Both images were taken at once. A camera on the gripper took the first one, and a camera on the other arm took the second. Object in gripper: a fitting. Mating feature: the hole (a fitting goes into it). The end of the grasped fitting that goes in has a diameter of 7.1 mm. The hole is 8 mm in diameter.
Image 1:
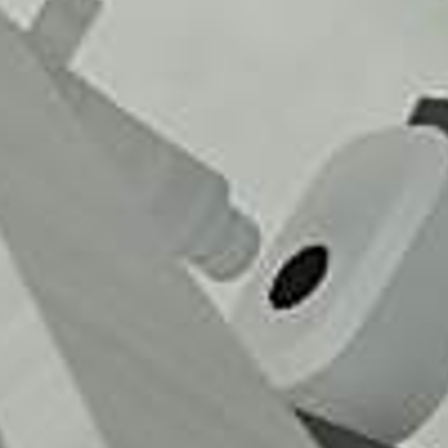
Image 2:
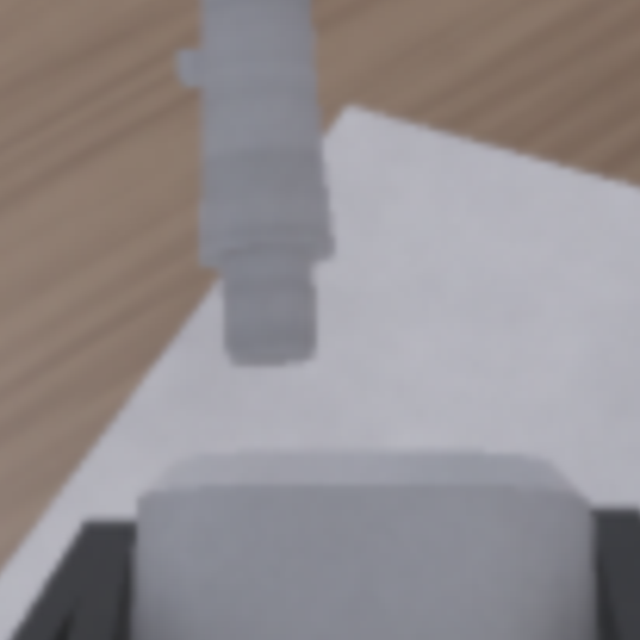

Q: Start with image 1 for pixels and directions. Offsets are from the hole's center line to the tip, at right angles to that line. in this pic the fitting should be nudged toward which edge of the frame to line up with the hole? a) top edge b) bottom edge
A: a
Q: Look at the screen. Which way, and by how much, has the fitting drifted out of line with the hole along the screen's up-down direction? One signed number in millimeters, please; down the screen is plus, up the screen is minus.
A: +2 mm
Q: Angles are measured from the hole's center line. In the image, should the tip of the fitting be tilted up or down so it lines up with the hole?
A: down
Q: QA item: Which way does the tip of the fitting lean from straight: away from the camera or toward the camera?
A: The tip leans 5° away from the camera.
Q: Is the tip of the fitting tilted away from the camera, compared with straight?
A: Yes
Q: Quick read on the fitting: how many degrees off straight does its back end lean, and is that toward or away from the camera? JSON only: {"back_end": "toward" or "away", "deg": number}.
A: {"back_end": "toward", "deg": 5}
